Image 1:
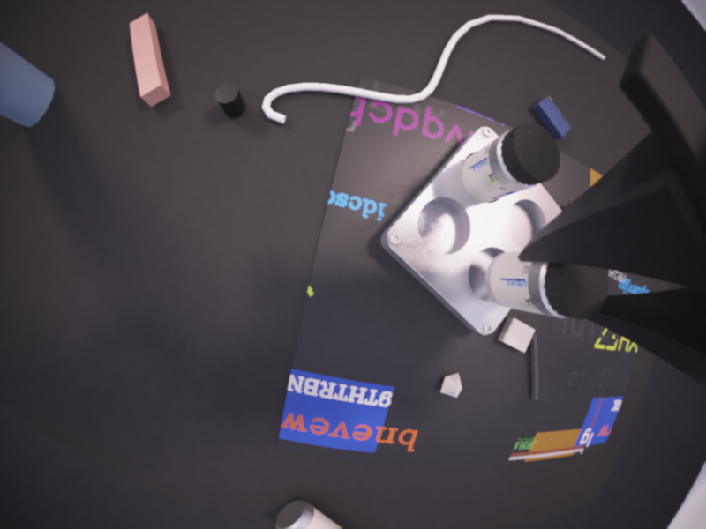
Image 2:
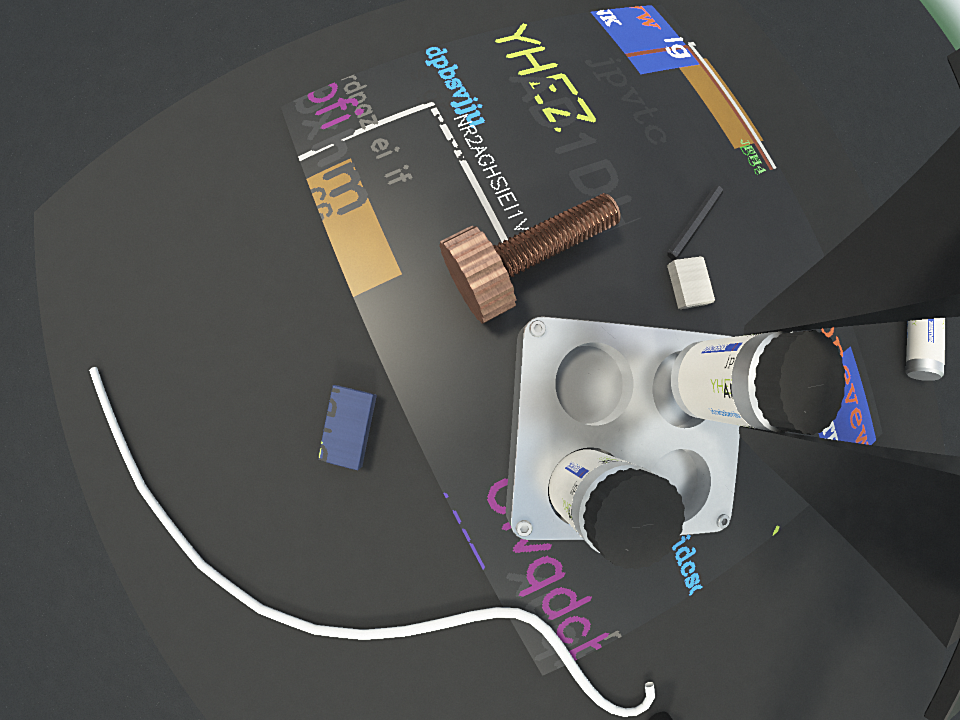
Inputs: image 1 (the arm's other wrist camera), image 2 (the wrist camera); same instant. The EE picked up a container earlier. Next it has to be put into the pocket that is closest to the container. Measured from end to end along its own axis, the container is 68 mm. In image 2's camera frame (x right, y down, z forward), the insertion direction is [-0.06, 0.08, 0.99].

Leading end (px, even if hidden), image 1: (506, 279)
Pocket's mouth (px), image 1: (492, 274)
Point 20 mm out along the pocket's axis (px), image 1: (510, 276)
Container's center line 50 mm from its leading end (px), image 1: (560, 281)
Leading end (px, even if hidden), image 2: (700, 379)
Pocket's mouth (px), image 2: (686, 389)
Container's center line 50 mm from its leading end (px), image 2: (776, 381)
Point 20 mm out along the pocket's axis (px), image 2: (710, 388)
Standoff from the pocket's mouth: 12 mm
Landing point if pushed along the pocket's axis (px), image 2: (686, 380)
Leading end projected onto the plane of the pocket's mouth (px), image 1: (496, 278)
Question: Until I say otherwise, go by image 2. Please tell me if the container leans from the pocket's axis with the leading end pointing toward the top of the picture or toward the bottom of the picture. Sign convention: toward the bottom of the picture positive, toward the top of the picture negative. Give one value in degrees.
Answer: -3
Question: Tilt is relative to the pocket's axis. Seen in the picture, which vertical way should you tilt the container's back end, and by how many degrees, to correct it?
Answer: Up, 3°
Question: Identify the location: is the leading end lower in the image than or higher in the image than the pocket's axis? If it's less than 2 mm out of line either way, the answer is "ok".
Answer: Higher
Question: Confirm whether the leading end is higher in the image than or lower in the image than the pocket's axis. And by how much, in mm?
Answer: Higher, 4 mm
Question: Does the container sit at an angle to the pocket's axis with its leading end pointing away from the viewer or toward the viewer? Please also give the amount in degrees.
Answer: 0 deg
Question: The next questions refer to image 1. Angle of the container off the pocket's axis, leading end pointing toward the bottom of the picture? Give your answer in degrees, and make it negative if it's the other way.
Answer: 2
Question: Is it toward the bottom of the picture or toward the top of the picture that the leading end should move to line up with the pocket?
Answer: Up
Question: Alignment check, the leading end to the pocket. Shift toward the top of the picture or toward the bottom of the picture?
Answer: Up
